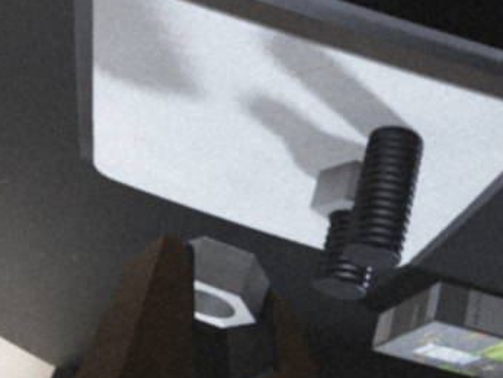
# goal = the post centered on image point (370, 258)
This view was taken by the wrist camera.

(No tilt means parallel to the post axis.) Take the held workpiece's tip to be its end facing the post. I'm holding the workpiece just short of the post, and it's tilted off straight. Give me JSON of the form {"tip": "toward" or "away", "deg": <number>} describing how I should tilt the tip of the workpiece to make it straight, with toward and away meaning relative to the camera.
{"tip": "toward", "deg": 7}
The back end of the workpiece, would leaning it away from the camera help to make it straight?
Yes
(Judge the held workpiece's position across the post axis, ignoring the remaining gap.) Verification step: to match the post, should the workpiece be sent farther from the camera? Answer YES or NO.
NO
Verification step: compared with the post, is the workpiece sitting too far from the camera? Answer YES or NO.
YES
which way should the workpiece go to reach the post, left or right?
right
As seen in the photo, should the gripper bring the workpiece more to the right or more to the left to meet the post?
It should bring it more to the right.
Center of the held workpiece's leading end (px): [220, 263]
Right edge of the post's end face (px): [400, 264]
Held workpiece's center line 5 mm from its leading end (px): [211, 286]
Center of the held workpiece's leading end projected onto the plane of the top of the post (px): [222, 257]
